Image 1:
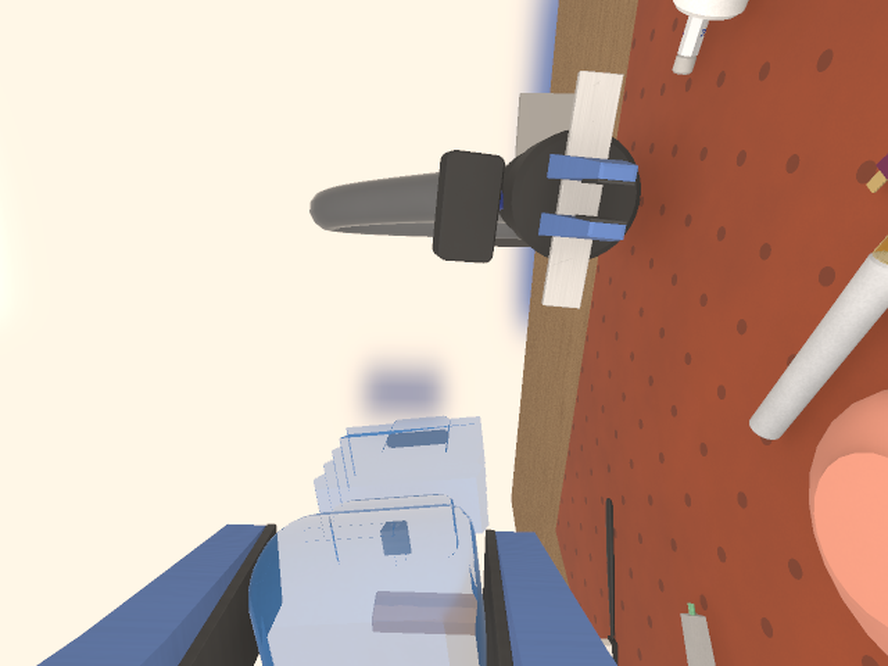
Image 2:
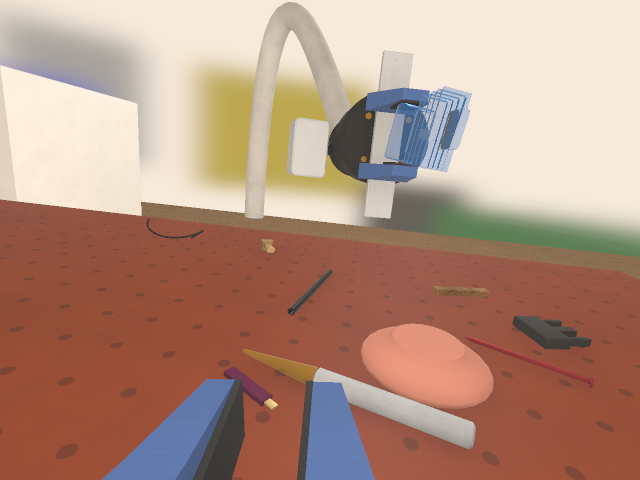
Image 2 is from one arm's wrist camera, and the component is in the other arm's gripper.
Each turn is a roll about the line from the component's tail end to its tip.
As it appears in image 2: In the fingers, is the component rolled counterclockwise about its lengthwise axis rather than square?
No
